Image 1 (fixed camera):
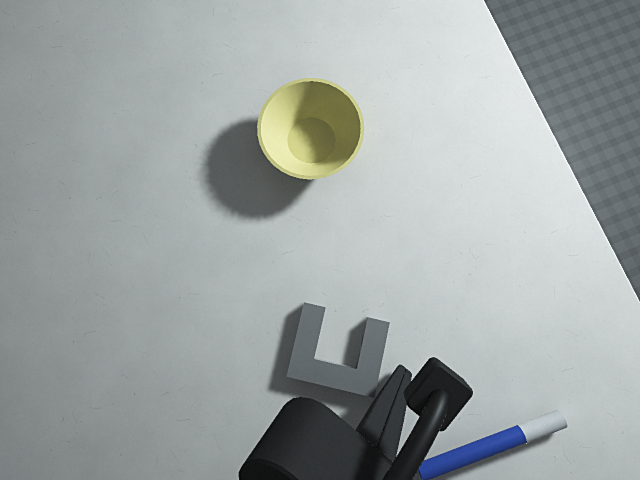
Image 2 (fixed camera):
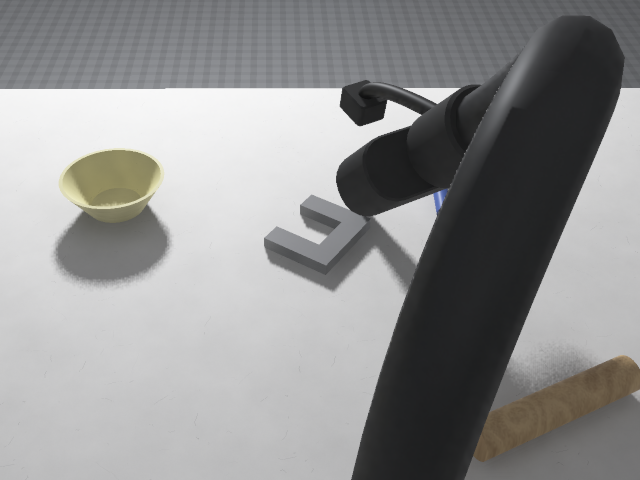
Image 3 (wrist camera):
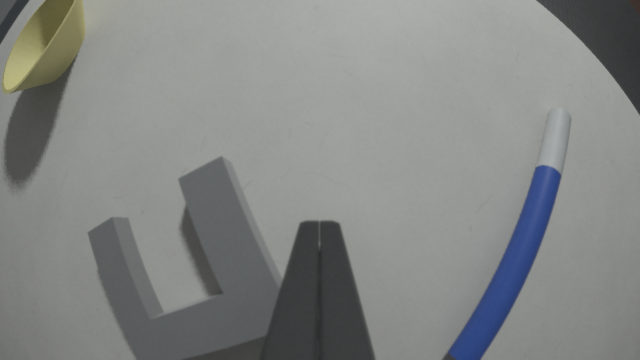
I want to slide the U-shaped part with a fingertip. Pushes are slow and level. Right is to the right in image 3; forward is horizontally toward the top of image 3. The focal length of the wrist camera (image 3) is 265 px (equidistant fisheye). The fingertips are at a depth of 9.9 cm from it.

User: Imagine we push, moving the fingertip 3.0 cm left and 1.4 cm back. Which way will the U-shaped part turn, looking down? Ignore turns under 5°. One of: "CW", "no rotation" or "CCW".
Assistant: no rotation
